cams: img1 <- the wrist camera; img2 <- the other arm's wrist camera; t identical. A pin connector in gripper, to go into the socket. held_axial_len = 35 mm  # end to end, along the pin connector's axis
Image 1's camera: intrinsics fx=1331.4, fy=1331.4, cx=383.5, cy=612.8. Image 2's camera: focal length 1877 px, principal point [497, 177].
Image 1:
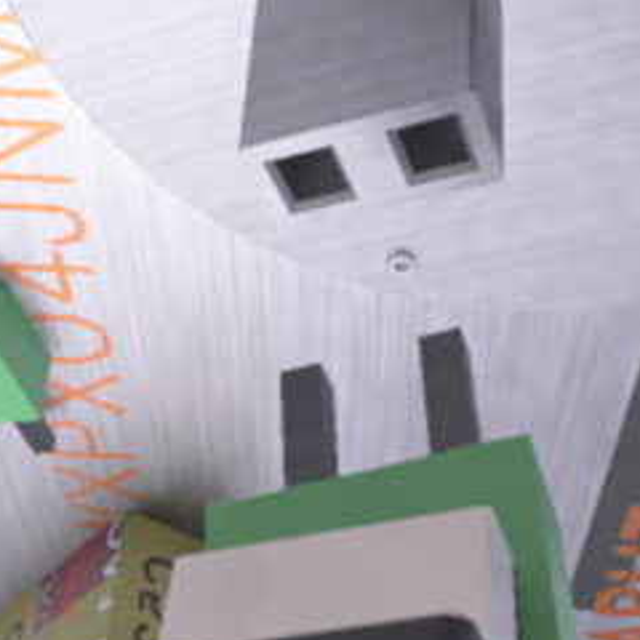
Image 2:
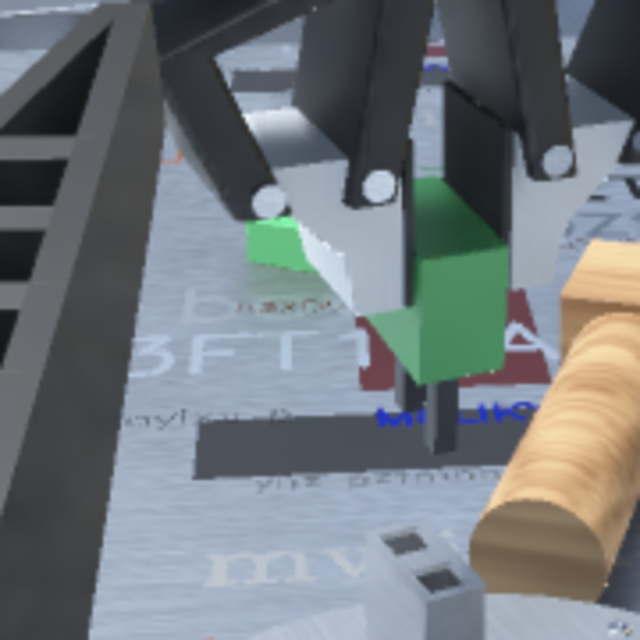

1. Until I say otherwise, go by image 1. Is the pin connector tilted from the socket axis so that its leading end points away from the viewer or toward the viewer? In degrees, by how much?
2° away
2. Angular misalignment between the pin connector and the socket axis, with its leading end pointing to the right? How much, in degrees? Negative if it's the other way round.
-6
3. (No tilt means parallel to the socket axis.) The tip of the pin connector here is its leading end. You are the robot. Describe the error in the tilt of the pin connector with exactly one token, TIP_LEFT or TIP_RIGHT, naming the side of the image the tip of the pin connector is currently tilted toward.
TIP_LEFT
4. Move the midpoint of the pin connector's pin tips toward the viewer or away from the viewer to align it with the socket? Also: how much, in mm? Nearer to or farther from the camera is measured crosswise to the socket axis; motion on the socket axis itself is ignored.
0.4 mm away
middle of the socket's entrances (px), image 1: [371, 166]
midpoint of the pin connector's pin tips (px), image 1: [374, 362]
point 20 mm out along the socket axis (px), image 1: [362, 334]
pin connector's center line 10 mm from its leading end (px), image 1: [382, 459]
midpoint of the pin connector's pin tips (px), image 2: [425, 425]
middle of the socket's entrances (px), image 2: [423, 558]
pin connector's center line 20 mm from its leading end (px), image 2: [428, 308]
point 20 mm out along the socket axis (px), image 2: [422, 442]
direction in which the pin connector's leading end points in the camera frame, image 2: [-0.04, 0.91, 0.42]
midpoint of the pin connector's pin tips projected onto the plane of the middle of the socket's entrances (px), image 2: [426, 562]
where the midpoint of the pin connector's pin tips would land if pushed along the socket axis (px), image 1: [384, 163]
